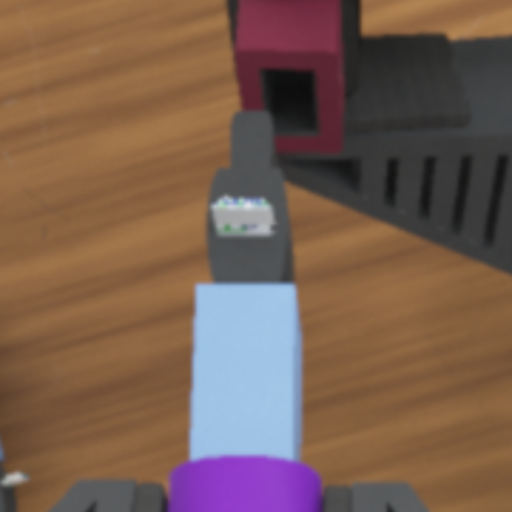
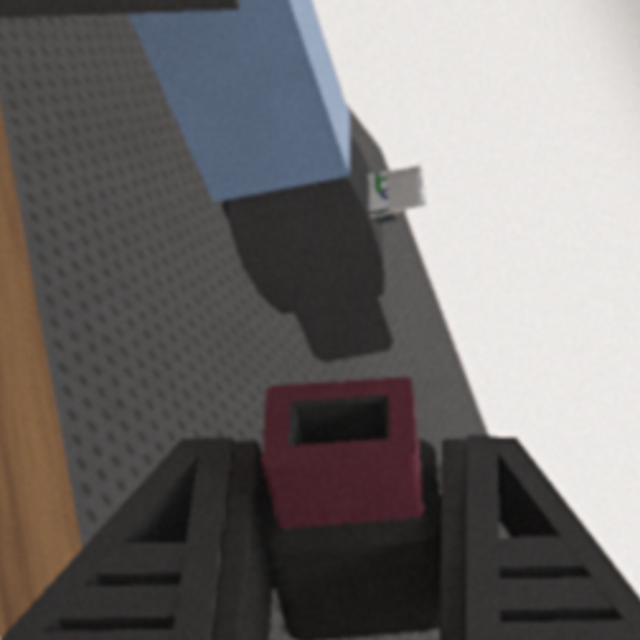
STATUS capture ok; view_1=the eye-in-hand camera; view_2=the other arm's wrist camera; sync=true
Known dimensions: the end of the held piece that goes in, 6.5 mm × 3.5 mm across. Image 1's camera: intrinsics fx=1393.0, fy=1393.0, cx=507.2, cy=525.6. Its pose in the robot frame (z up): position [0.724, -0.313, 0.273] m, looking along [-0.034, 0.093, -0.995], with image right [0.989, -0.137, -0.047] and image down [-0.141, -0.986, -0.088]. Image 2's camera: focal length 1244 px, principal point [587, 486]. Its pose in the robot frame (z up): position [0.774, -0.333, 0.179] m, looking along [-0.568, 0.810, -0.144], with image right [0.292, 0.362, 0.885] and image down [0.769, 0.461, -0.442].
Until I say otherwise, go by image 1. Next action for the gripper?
Swing the held piece's tail end 2 degrees left and 10 degrees closer to the camera, pivoting on its leading end. Shift the held piece 3.0 mm right and 1.7 mm farther from the camera. Then slide it straight in.
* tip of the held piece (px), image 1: [255, 129]
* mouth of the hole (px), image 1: [290, 103]
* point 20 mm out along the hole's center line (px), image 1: [280, 268]
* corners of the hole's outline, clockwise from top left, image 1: [263, 71], [311, 72], [316, 134], [269, 132]
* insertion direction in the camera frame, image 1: [-0.04, -0.86, 0.51]
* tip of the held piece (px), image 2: [357, 344]
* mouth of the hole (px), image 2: [339, 419]
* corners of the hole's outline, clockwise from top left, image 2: [294, 404], [384, 398], [385, 435], [293, 442]
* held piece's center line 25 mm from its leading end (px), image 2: [251, 71]
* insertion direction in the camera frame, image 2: [-0.03, 0.66, 0.75]
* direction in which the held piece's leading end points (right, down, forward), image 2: [0.13, 0.62, 0.77]
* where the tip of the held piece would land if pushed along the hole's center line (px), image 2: [364, 394]
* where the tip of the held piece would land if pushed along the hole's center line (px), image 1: [258, 85]
